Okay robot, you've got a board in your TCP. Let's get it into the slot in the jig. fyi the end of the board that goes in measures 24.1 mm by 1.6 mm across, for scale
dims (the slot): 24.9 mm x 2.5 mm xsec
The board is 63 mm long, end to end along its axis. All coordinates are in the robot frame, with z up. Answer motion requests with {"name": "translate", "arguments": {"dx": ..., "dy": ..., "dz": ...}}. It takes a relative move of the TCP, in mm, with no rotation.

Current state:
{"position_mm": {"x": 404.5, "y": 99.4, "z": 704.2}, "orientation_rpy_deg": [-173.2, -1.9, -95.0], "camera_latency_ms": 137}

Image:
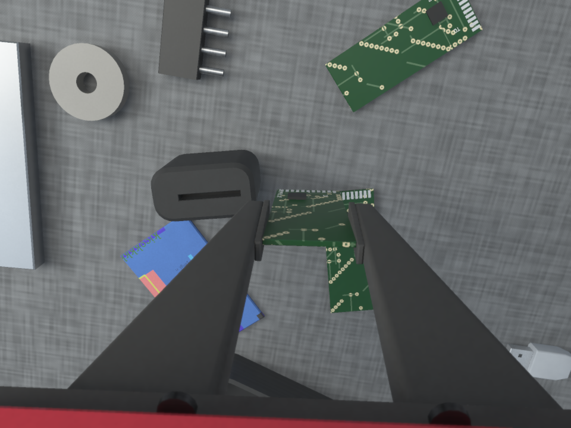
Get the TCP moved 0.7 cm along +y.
{"name": "translate", "arguments": {"dx": 0.0, "dy": 7.0, "dz": 0.0}}
